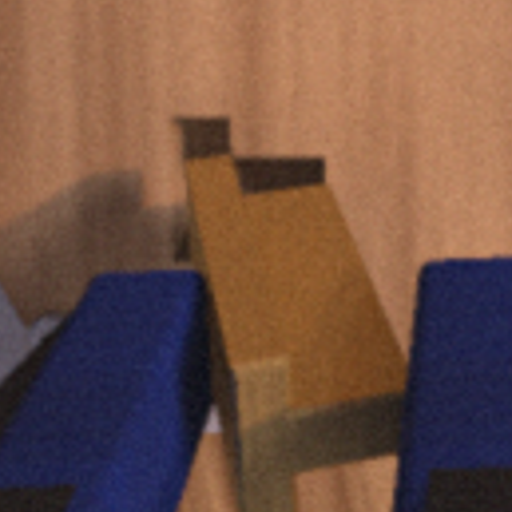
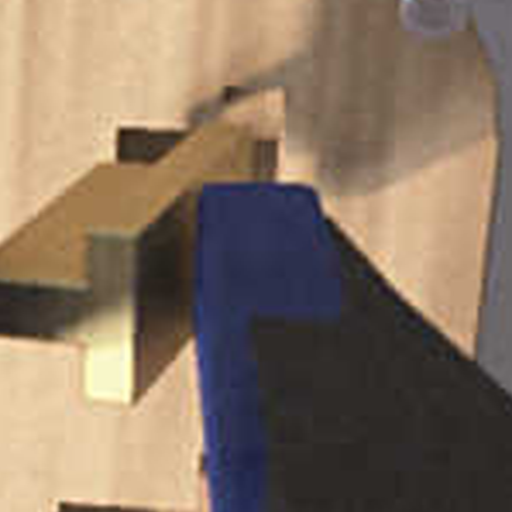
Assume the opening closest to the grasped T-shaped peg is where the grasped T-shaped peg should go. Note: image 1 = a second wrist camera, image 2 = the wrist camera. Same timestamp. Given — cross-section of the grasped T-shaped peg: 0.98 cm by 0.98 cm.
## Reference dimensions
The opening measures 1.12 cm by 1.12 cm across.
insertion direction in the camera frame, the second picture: [0.10, -0.32, 0.94]
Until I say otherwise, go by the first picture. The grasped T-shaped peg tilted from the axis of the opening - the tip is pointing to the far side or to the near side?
far side
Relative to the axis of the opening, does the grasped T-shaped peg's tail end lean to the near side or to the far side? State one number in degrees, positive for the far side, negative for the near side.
-5
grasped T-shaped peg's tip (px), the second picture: [175, 193]
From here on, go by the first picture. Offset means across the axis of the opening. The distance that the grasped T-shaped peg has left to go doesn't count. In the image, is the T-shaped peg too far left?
No
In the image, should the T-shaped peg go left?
Yes
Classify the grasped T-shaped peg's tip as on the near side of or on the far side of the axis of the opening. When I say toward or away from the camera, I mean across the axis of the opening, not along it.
near side
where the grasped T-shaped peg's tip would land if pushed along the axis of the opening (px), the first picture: [271, 184]
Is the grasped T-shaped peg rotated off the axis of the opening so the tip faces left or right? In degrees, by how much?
left, 14 deg
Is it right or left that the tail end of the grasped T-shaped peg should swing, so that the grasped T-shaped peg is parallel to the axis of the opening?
left
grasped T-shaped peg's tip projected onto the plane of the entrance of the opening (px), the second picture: [172, 173]
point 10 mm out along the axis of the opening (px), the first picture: [226, 250]
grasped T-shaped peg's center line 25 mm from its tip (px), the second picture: [71, 291]
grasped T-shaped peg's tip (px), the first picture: [260, 216]
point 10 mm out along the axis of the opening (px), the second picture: [204, 204]
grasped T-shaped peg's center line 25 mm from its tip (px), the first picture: [316, 397]
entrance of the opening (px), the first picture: [248, 190]
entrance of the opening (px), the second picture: [198, 168]
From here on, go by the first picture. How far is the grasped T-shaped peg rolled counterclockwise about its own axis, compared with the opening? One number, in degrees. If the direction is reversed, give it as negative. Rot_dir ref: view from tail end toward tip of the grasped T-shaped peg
2
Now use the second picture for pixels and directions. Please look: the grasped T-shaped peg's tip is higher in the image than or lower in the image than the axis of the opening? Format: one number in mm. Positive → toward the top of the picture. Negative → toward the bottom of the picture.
-0.4
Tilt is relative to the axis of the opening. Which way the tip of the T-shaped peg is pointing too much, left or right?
It points too much to the right.
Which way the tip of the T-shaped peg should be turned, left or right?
It should be turned to the left.
